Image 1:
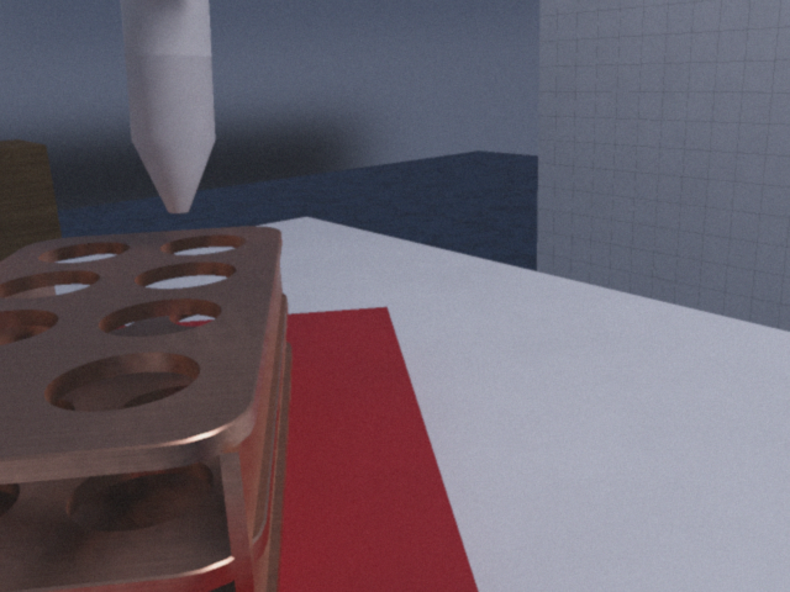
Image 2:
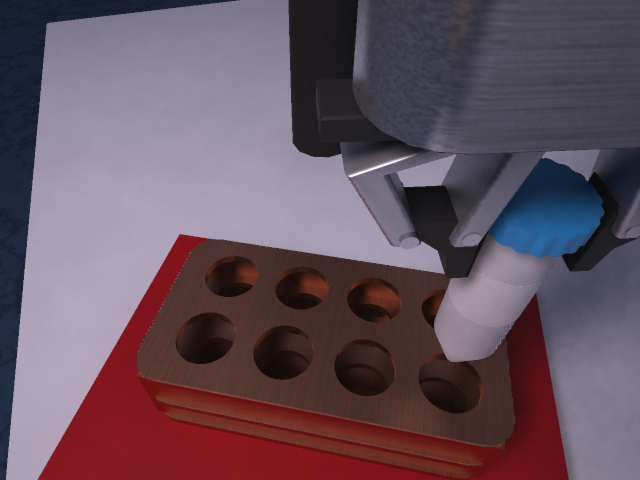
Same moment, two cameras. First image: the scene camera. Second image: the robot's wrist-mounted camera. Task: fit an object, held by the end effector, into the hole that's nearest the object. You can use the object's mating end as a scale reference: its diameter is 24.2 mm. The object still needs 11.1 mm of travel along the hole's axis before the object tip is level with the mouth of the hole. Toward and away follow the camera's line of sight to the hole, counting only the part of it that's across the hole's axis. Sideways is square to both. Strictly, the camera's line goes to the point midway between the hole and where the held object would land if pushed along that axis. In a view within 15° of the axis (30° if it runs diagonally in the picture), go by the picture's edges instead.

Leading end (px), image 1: [178, 211]
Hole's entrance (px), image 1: [203, 244]
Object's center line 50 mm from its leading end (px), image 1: [167, 40]
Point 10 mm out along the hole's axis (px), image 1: [199, 213]
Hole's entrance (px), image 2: [450, 382]
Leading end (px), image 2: [452, 355]
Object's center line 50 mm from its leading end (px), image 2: [489, 287]
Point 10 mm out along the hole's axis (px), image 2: [455, 370]
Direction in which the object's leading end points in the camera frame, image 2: [-0.01, 0.64, 0.77]
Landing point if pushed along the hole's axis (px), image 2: [446, 368]
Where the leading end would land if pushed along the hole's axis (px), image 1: [183, 246]
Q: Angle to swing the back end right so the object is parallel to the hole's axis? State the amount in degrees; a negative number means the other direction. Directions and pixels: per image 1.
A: -3
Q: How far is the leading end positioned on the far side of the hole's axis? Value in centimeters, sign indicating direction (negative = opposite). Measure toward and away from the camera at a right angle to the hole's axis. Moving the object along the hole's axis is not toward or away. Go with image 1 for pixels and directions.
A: 0.0
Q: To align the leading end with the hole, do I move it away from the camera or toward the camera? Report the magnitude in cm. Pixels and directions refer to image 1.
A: 0.0 cm
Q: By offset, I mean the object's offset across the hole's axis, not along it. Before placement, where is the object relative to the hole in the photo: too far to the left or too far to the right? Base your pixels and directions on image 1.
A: It's too far to the left.
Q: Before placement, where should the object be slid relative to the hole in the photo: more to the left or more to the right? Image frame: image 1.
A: It should be slid more to the right.
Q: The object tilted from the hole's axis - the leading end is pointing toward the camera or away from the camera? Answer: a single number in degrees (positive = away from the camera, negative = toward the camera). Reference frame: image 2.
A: 3
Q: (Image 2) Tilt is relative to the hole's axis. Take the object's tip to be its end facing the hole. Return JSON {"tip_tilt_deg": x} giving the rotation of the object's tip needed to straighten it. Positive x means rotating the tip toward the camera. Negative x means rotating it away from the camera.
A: {"tip_tilt_deg": 3}
